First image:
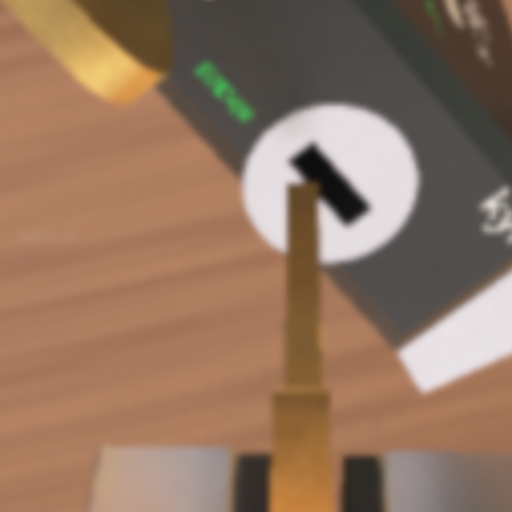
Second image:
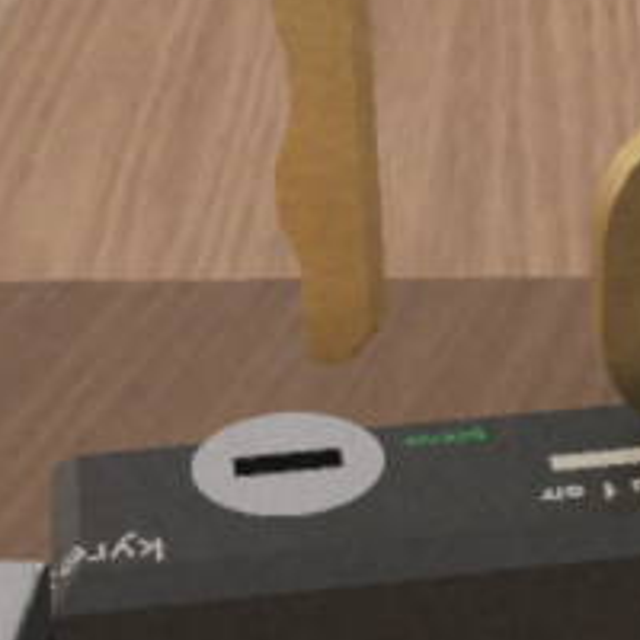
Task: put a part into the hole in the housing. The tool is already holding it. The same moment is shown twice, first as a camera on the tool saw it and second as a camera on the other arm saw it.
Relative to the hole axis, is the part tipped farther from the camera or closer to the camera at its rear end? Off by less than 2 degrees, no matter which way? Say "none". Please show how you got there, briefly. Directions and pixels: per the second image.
Leading end at [334, 358]
20 mm back along its center line: [314, 67]
If it were straight, that would be at [320, 77]
The difference has a component of 11.5 px farther from the camera
At about 5.97 px/mm, that's 11.5 / 5.97 = 1.9 mm
Its rear end leans asin(1.9 / 20) = 5° that way, so its leading end points closer to the camera
Final answer: farther
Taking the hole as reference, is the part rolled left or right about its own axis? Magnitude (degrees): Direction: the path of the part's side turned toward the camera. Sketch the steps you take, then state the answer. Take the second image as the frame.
Across its leading end, its midline runs from [320, 355] to [348, 360]
Matched to the hole, that would run from [318, 359] to [350, 356]
So it's rolled about 37° left
Final answer: left, 37 degrees
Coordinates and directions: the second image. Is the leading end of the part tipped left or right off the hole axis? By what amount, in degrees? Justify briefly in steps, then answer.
Leading end at [334, 358]
20 mm back along its center line: [314, 67]
If it were straight, that would be at [320, 77]
The difference has a component of 5.4 px left
At about 16.03 px/mm, that's 5.4 / 16.03 = 0.3 mm
Its rear end leans asin(0.3 / 20) = 1° that way, so its leading end points right
Final answer: right, 1 degree
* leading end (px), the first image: [303, 203]
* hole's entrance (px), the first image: [330, 184]
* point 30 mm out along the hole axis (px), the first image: [367, 395]
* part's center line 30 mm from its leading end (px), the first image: [304, 454]
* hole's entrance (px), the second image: [288, 462]
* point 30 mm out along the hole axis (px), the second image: [260, 48]
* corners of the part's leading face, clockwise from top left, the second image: [311, 362], [329, 348], [357, 354], [339, 367]
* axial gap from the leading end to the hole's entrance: 7.6 mm
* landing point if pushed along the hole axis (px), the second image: [339, 454]
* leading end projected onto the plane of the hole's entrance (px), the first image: [295, 156]
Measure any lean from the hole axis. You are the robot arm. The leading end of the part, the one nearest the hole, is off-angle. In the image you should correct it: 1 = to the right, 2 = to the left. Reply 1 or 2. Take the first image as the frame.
2
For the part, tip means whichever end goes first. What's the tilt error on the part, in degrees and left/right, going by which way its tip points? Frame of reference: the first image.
5° right
